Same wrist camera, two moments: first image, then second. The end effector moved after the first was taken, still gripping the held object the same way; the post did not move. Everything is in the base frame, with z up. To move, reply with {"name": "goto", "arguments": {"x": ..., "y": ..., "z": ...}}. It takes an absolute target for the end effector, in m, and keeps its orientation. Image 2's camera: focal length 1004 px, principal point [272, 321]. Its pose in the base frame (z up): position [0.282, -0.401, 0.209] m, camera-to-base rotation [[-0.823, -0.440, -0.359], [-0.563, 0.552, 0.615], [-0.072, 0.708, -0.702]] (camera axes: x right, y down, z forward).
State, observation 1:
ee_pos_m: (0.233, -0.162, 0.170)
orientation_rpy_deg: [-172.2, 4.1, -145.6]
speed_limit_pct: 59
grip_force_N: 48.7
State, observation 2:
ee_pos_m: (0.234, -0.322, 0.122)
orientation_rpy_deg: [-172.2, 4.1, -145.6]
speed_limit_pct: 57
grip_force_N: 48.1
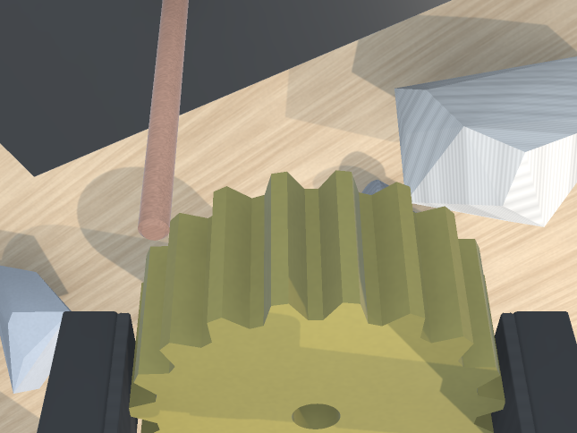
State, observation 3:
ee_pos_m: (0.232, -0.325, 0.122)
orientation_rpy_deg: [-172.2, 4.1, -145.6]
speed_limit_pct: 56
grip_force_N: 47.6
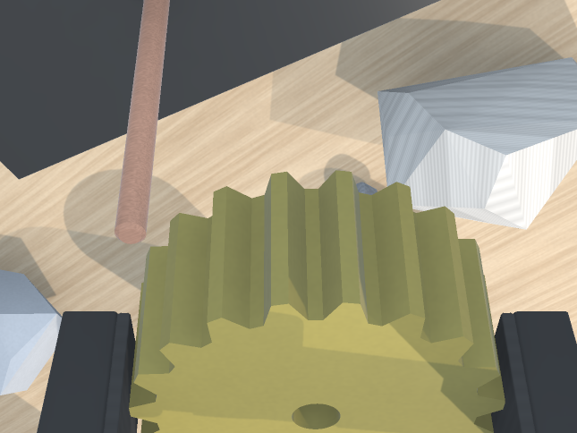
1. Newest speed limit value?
56%
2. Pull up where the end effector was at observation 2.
(0.234, -0.322, 0.122)
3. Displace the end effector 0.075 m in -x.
{"name": "goto", "arguments": {"x": 0.157, "y": -0.325, "z": 0.122}}
